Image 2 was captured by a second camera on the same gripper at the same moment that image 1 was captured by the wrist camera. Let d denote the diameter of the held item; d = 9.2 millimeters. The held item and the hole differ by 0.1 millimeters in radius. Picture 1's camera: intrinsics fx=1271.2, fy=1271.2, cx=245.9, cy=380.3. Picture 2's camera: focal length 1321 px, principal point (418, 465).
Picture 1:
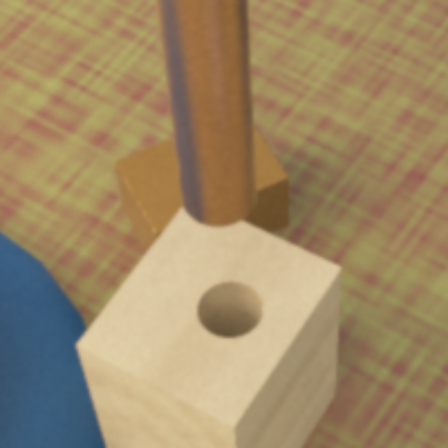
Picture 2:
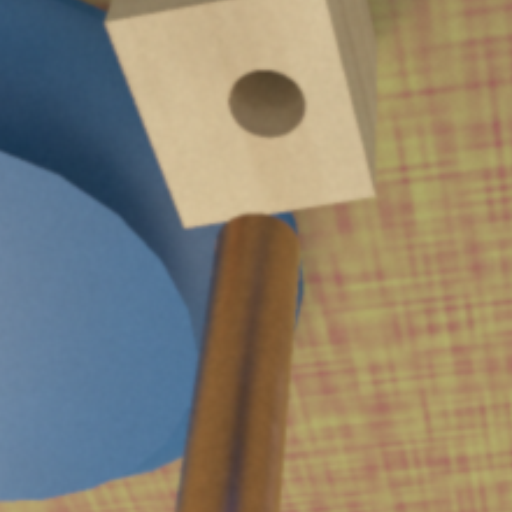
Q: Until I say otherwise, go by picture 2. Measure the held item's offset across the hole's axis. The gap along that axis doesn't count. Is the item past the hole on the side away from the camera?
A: Yes
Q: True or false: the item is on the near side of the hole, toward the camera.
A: False
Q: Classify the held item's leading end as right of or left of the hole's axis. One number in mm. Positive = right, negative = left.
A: 1
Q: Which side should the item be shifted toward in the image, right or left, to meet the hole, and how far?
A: Left, 1 mm
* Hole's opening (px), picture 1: (230, 309)
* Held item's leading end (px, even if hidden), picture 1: (219, 201)
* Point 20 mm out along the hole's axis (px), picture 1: (223, 225)
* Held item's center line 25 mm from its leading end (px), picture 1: (207, 55)
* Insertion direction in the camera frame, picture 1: [0.04, 0.49, 0.87]
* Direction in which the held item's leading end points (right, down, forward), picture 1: [0.04, 0.49, 0.87]
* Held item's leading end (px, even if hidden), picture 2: (258, 242)
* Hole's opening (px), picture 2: (267, 104)
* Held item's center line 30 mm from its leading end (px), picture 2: (236, 438)
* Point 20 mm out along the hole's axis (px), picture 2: (255, 200)
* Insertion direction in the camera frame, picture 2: [-0.01, -0.72, 0.69]
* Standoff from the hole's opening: 27 mm
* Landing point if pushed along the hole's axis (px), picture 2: (273, 111)
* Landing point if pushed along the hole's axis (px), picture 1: (229, 316)
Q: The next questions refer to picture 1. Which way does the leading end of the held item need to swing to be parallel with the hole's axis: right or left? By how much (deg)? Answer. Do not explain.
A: 0°
